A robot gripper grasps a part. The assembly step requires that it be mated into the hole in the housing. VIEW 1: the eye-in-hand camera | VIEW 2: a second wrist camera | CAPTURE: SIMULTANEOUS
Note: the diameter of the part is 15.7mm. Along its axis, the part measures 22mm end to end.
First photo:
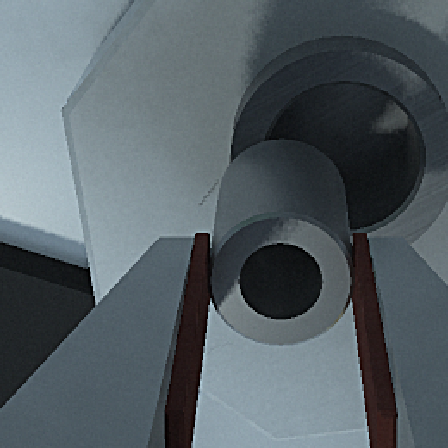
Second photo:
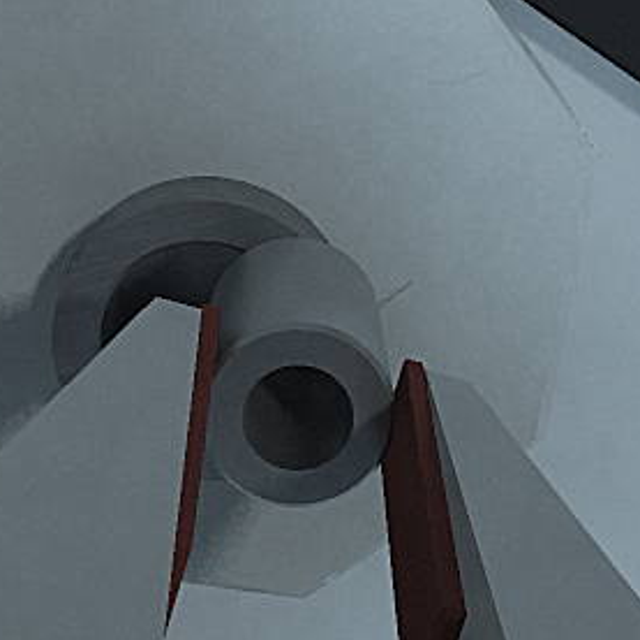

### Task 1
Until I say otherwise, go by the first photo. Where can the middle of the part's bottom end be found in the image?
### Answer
(282, 198)
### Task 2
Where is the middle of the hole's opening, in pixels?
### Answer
(343, 160)
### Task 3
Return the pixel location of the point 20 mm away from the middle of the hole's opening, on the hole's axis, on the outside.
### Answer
(353, 223)
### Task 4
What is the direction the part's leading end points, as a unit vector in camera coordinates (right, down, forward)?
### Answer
[0.01, -0.26, 0.97]
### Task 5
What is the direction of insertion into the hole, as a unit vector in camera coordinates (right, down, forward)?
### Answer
[0.00, -0.22, 0.98]
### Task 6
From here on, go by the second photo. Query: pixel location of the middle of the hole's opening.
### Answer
(201, 343)
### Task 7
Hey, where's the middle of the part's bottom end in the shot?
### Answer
(294, 318)
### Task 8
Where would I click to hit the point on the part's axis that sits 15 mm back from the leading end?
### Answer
(296, 383)
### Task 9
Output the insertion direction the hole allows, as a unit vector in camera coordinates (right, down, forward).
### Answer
[0.00, -0.22, 0.98]
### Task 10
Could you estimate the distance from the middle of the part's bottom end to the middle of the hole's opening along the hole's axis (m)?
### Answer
0.000
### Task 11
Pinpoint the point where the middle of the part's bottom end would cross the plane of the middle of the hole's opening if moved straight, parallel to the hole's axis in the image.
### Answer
(294, 317)
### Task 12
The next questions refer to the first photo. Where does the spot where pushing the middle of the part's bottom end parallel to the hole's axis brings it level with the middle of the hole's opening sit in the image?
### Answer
(282, 197)
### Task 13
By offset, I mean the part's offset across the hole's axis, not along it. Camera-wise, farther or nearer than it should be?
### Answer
Farther
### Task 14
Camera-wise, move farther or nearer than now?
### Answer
Nearer
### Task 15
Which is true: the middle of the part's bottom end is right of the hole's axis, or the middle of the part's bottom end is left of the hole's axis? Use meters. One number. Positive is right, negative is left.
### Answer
-0.008
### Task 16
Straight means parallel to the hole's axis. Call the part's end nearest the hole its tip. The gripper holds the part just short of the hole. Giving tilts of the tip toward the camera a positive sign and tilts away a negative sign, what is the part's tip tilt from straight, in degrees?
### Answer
+2°
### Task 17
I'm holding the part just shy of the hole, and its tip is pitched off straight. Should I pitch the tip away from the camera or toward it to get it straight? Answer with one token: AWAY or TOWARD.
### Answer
AWAY
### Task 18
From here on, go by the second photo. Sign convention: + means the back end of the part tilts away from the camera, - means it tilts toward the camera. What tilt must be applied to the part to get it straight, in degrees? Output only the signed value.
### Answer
+2
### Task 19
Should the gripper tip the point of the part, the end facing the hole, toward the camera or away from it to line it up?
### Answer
Toward the camera
